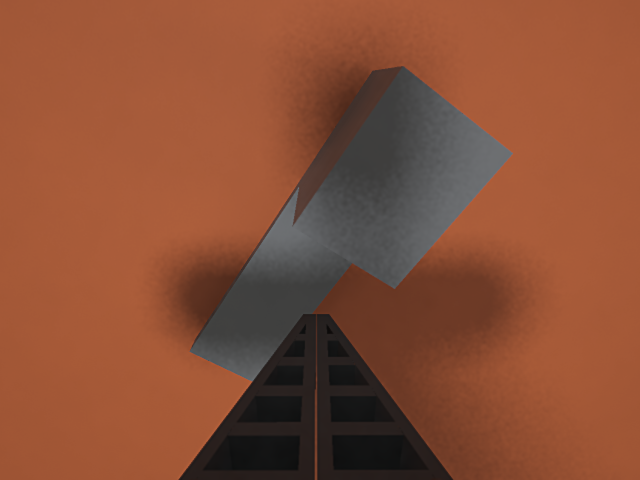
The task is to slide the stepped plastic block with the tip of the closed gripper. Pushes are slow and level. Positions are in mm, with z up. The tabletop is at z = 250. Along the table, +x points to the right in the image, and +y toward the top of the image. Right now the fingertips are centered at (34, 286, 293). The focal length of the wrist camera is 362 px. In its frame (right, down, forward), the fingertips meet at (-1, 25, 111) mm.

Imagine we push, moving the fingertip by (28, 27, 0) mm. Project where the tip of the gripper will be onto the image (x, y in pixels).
(417, 239)

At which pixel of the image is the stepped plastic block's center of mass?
(346, 211)

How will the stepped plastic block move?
It slides, and turns counterclockwise by about 15° (seen from above).
